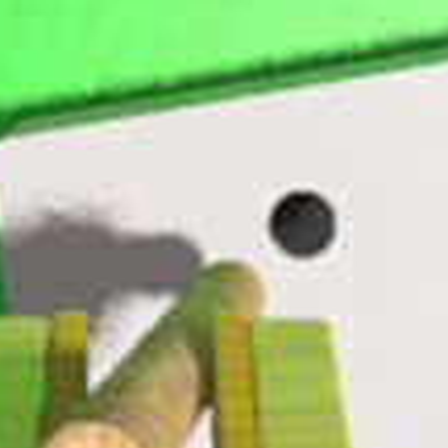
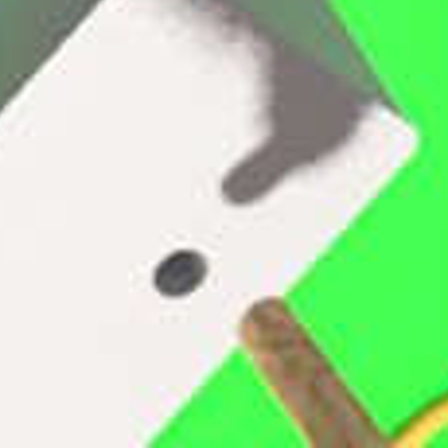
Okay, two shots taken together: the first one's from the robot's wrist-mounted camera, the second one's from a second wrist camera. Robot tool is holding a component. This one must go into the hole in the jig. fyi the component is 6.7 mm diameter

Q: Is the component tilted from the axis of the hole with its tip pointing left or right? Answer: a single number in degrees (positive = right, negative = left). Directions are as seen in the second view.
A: -8

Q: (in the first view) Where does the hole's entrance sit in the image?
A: [302, 224]

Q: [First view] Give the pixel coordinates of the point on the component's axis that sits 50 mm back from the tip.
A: [145, 409]

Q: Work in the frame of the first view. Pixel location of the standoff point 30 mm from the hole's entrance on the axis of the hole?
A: [331, 264]

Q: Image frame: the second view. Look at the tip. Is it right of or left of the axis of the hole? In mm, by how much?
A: right, 6.4 mm

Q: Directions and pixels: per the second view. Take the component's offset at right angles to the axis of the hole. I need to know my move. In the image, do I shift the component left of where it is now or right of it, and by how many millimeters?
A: Left of it, 6.4 mm

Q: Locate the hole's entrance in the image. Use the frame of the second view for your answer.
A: [180, 274]

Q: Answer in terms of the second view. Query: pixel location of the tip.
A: [261, 320]

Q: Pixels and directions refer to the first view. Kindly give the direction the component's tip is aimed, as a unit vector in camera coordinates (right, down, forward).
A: [0.15, 0.02, 0.99]

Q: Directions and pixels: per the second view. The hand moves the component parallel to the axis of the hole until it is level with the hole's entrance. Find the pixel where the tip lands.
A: [213, 210]

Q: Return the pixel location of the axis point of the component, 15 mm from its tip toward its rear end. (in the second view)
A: [325, 410]

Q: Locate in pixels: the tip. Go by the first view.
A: [230, 294]

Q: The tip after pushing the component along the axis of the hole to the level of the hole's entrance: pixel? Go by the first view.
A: [222, 267]

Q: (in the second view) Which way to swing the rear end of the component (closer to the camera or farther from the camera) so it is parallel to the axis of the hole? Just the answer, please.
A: farther

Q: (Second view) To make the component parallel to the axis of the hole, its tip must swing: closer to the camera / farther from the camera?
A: closer

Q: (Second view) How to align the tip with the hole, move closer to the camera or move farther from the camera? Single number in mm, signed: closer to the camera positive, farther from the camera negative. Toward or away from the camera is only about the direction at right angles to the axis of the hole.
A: -6.6

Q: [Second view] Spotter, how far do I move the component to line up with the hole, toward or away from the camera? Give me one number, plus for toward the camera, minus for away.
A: -6.6 mm

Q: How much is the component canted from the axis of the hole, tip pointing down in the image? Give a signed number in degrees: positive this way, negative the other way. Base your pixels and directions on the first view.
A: 0
